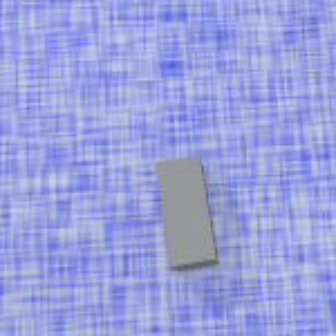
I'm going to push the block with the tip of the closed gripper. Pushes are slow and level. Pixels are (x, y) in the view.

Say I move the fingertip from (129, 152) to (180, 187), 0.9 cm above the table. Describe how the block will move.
It slides, and turns clockwise by about 25° (seen from above).
